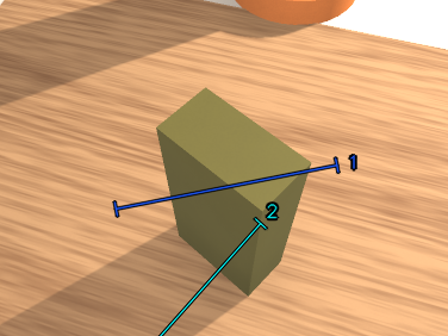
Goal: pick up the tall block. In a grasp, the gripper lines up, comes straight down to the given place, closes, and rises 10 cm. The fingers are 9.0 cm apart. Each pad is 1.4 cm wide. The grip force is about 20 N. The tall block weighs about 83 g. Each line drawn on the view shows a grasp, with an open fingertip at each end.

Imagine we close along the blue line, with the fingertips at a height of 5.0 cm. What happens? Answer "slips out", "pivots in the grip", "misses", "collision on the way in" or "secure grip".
secure grip
